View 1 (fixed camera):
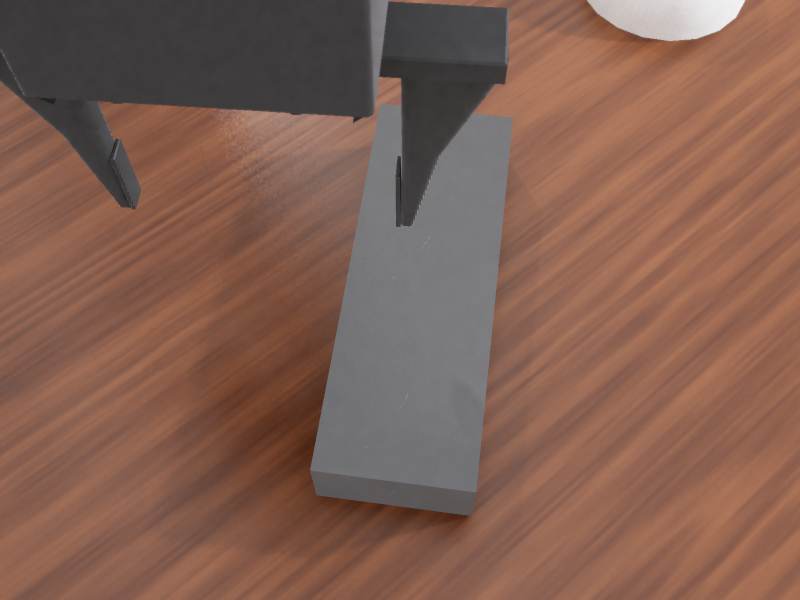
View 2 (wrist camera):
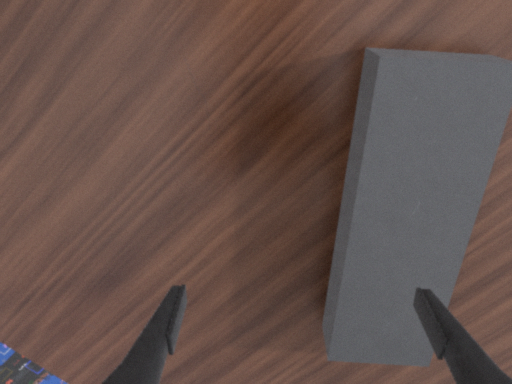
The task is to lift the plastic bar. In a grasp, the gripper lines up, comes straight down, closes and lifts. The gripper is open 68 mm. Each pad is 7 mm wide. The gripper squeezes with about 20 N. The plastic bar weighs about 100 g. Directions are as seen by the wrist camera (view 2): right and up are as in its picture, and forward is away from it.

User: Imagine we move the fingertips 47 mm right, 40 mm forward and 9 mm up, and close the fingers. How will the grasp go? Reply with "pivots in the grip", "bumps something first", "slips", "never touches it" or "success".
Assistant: success
